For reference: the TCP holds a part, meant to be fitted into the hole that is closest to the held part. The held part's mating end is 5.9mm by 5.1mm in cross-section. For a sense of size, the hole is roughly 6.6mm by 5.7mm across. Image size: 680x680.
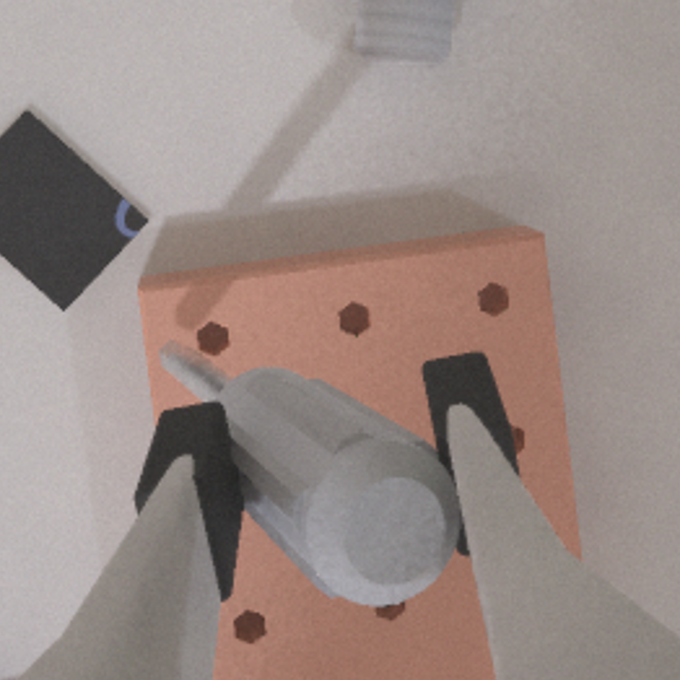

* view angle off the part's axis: 14 degrees
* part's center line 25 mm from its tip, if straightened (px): (172, 381)
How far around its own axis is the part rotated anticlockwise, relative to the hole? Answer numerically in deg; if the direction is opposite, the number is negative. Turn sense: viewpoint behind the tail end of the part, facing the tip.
4
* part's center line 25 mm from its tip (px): (202, 377)
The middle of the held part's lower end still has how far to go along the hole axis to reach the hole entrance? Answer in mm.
Unclear when looking along the axis: roughly 3 to 30 mm. A side view would help.
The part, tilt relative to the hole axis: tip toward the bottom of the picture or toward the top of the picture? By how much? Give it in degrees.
1 degree down
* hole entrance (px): (213, 338)
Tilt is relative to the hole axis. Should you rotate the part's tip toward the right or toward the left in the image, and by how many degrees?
Toward the right, 11°
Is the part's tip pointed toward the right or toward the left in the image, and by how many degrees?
Toward the left, 11°
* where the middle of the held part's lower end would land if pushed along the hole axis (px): (173, 346)
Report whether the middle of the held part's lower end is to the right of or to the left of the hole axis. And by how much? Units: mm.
7.2 mm left
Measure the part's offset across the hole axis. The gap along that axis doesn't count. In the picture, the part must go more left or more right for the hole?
More right
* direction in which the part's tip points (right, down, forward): [-0.30, -0.01, 0.95]
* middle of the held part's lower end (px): (173, 354)
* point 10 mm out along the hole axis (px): (214, 348)
